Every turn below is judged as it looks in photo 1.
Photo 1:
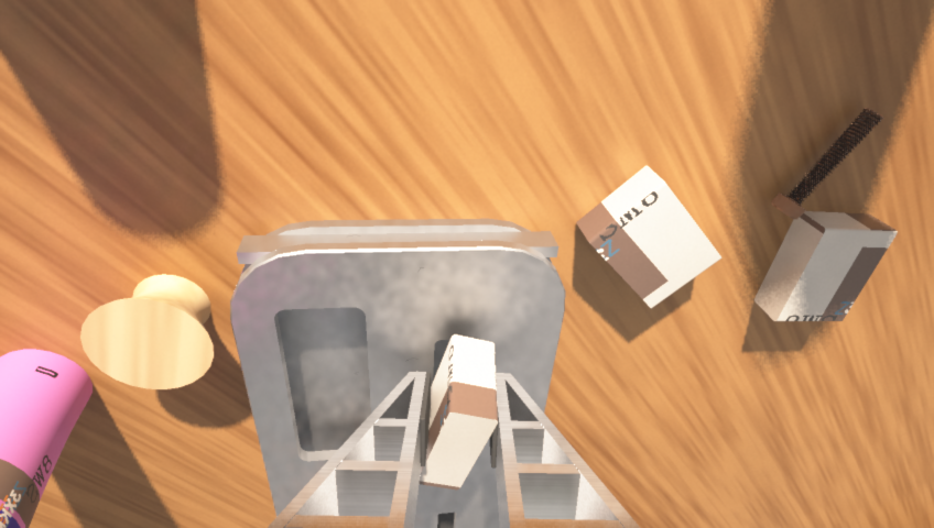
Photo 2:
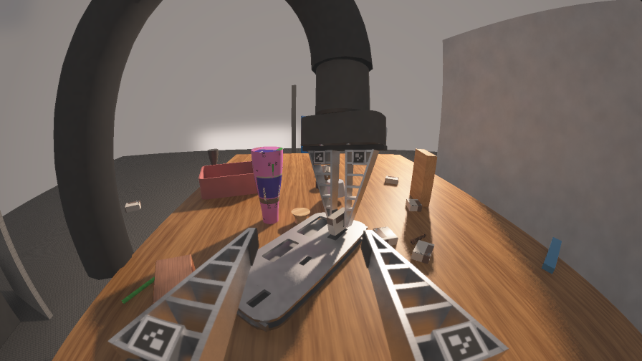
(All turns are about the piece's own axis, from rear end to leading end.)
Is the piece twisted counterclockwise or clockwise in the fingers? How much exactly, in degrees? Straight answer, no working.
Clockwise, 15 degrees
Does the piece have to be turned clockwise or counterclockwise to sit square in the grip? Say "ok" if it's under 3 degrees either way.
Counterclockwise
